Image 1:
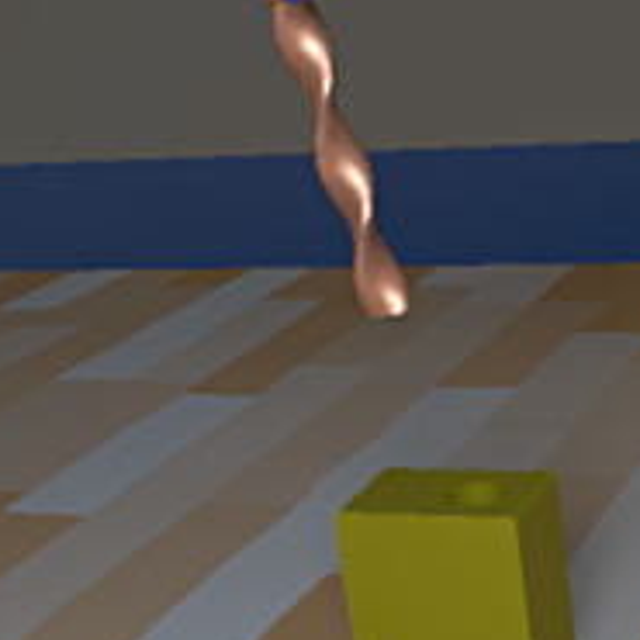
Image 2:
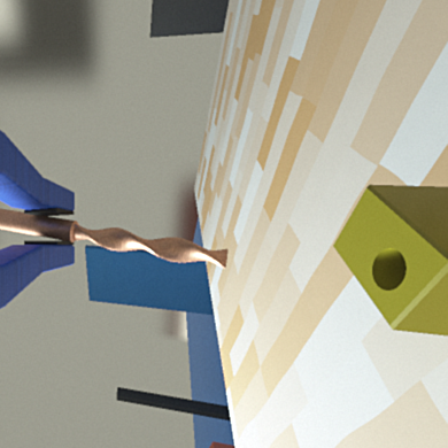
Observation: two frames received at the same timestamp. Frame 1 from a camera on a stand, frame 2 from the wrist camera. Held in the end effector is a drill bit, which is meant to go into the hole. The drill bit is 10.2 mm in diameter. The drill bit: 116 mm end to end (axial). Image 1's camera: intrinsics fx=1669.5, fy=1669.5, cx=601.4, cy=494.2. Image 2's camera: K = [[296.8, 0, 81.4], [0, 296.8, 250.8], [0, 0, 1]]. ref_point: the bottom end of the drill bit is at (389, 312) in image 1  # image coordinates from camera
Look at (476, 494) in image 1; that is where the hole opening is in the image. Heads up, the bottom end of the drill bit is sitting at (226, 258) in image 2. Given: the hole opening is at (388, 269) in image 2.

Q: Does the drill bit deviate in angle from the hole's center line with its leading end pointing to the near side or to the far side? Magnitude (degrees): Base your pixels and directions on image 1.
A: near side, 4°

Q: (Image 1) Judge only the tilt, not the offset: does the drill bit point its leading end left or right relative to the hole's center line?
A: right

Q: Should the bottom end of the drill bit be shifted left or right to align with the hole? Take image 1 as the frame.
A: right

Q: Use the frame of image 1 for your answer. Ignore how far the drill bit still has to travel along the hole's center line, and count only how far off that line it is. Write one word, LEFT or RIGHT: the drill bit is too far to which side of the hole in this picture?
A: LEFT

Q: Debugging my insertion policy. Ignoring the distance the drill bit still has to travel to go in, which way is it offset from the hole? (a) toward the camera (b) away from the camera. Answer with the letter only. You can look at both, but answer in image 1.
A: a

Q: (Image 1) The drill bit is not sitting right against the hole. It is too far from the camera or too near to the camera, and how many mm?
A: Too near to the camera, by 3.9 mm.
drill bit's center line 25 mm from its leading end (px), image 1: (352, 194)
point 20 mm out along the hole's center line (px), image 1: (464, 408)
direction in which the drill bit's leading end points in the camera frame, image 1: [0.26, 0.91, 0.32]
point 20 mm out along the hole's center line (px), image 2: (316, 263)
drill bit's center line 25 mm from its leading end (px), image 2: (161, 247)
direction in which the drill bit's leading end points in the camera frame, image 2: [0.92, 0.18, -0.33]
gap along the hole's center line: 44.2 mm
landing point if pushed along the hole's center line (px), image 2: (357, 268)
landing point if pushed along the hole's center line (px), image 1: (417, 508)
